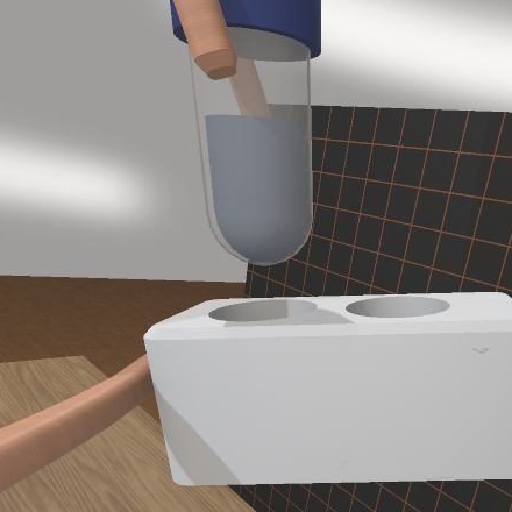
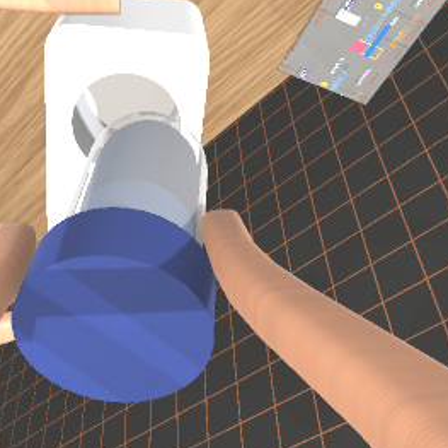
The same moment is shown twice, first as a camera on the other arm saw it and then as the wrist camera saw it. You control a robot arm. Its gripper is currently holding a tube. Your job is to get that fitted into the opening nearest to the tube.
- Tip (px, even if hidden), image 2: (153, 143)
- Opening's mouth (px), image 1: (264, 309)
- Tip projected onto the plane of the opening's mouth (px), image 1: (268, 304)
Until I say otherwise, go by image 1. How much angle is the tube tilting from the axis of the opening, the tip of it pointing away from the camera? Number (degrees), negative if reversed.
6
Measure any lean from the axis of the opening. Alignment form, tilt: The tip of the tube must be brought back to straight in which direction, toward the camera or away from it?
The tip must be brought back 6° toward the camera.
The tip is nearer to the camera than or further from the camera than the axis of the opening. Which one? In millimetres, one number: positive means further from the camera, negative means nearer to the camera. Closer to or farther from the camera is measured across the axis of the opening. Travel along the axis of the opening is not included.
6.9
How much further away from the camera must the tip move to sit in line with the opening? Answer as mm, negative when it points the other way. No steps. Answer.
-6.9
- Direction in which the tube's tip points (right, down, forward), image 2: [0.06, -0.56, 0.83]
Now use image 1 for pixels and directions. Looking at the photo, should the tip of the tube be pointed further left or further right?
It should be pointed further right.
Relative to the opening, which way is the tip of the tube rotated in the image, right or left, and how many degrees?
Left, 3 degrees
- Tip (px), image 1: (264, 263)
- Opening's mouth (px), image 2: (126, 125)
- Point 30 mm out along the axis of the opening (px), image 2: (119, 181)
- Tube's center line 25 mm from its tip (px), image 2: (140, 202)
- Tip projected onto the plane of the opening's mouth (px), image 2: (154, 124)
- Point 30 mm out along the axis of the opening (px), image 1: (250, 188)
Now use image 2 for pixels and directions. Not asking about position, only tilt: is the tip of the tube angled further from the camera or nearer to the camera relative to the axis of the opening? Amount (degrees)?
5 deg nearer
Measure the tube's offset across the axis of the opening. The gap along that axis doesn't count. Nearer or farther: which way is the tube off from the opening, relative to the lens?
Nearer
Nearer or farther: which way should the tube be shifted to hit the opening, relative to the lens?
Farther
